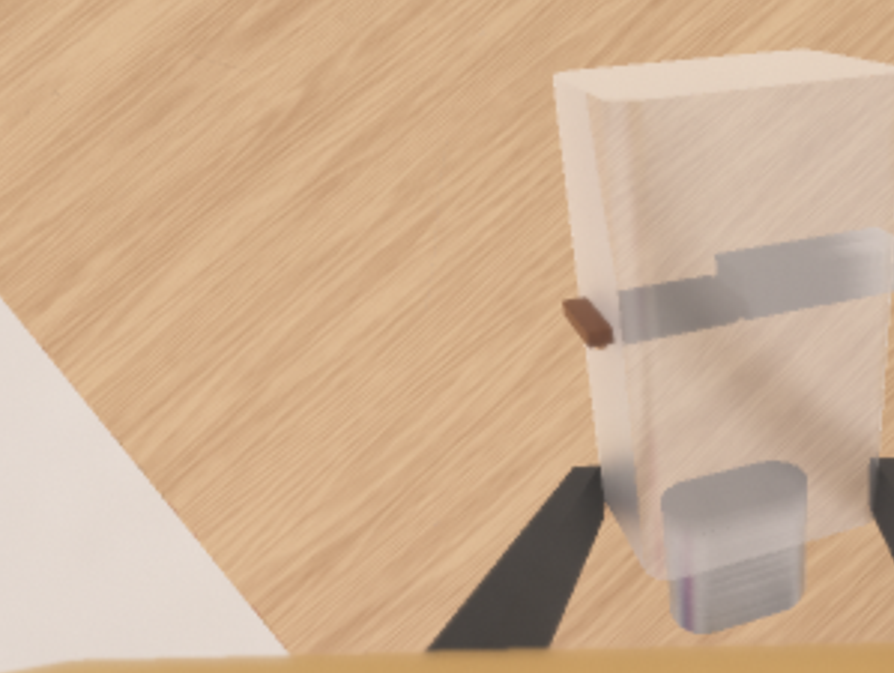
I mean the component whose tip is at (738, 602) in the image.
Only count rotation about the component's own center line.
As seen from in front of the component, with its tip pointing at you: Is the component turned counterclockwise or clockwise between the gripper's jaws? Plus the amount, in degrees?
23 deg clockwise
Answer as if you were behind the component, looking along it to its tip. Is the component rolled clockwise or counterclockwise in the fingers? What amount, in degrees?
23 deg counterclockwise
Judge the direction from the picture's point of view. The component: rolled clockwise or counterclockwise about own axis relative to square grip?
counterclockwise
